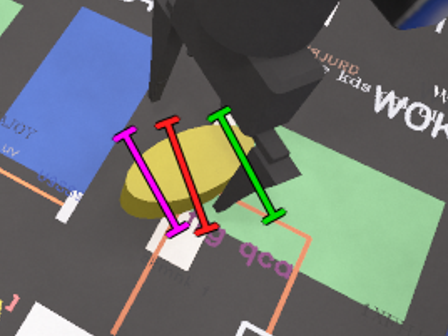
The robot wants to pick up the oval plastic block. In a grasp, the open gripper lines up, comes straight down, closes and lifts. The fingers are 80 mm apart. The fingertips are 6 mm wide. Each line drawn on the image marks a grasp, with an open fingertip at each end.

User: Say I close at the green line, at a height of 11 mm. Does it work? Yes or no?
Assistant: No
